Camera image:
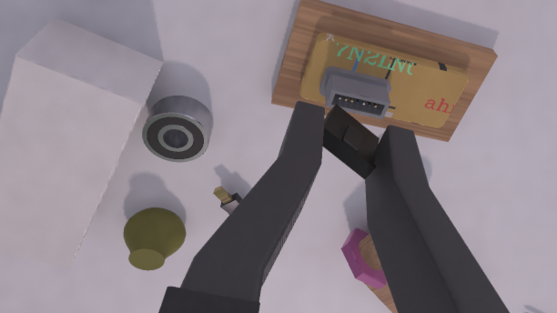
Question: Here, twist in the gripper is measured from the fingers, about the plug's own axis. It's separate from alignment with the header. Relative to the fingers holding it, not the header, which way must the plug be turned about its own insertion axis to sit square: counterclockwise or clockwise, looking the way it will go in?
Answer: Counterclockwise
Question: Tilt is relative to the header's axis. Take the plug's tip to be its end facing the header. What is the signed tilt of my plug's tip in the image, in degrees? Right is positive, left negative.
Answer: 11°
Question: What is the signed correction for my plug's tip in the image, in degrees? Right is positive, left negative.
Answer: -11°
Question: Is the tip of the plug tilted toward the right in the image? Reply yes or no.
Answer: yes
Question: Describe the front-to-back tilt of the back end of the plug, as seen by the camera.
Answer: Leaning toward the camera
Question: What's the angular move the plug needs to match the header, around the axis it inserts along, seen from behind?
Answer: 19 degrees counterclockwise
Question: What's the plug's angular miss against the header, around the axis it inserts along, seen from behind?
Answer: 19 degrees clockwise
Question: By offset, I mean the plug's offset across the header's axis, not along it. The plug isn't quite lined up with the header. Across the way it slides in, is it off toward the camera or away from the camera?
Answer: toward
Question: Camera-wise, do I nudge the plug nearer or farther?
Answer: farther
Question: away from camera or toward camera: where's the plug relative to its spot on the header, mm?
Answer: toward camera, 1.0 mm
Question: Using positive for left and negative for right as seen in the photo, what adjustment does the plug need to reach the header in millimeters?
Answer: -3.0 mm
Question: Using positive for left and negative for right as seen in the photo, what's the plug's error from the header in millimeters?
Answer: +3.0 mm
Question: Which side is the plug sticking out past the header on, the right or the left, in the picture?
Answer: left
